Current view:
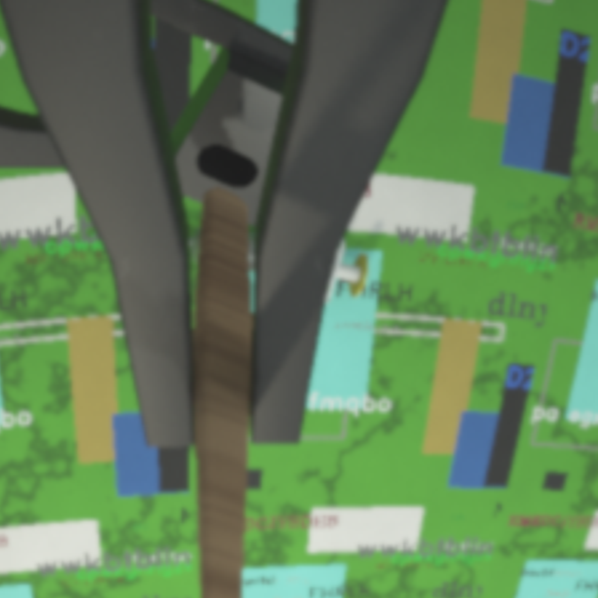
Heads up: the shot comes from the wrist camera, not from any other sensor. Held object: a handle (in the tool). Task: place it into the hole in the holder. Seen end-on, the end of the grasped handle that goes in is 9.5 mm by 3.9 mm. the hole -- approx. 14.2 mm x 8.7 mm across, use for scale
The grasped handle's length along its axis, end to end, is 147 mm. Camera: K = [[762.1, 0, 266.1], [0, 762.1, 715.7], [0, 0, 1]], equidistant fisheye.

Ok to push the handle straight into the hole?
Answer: Yes. It's lined up and straight, so guide it straight in.

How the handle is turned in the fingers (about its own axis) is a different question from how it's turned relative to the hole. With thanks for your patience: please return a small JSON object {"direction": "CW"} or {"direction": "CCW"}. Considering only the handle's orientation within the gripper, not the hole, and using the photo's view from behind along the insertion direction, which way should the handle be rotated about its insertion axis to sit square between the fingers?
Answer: {"direction": "CCW"}

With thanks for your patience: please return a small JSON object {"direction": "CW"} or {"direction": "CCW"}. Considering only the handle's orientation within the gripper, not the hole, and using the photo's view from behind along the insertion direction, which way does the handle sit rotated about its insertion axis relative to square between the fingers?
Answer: {"direction": "CW"}
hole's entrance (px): [227, 166]
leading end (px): [225, 195]
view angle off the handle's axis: 24°
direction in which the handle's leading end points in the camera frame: [-0.03, -0.89, 0.46]
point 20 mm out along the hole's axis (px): [226, 201]
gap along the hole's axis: 15.8 mm
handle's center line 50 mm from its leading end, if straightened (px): [222, 323]
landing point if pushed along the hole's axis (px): [226, 168]
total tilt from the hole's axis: 0°
